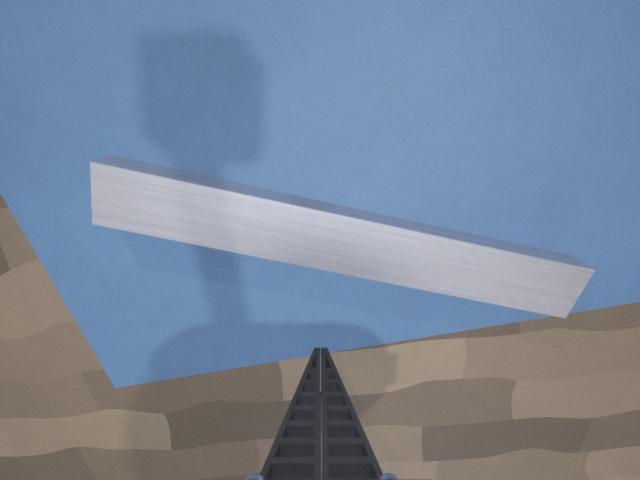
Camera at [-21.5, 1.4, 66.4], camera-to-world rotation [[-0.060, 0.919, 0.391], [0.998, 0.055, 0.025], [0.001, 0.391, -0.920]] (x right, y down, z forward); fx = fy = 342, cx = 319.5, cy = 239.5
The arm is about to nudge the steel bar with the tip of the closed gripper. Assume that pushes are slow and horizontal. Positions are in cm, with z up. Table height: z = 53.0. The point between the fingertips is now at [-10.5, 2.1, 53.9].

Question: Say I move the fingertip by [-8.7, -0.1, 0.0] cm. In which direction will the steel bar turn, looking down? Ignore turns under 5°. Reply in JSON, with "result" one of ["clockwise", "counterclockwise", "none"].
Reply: {"result": "clockwise"}

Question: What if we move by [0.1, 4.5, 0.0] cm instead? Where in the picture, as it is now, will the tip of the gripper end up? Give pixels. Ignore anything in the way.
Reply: [416, 361]

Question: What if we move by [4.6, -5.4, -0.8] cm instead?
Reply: [214, 407]
